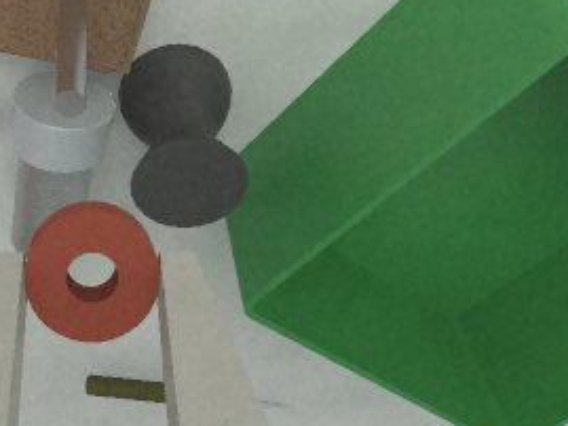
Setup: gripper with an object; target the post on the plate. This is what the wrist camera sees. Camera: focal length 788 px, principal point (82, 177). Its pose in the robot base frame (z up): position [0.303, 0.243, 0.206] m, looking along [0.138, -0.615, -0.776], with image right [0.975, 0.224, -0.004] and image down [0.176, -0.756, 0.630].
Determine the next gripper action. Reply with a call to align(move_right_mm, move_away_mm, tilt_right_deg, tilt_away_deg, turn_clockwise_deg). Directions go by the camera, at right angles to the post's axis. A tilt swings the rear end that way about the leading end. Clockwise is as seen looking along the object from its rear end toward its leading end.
align(-4.4, -12.5, -1, 29, 0)
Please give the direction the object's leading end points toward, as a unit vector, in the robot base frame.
[0.09, -0.48, -0.87]
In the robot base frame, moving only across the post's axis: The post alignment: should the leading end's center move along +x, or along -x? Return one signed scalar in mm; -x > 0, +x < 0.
7.0
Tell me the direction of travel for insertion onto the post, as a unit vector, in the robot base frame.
[0.00, 0.00, -1.00]
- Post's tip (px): (69, 104)
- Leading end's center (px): (90, 263)
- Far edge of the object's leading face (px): (90, 323)
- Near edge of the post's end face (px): (69, 90)
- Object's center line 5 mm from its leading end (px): (91, 270)
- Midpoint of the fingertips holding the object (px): (91, 269)
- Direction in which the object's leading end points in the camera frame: [-0.01, -0.17, 0.99]
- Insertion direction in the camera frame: [0.00, -0.63, 0.78]
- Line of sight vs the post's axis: 33.8 degrees
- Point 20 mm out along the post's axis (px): (68, 163)
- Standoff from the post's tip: 33.5 mm
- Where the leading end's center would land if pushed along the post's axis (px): (90, 152)
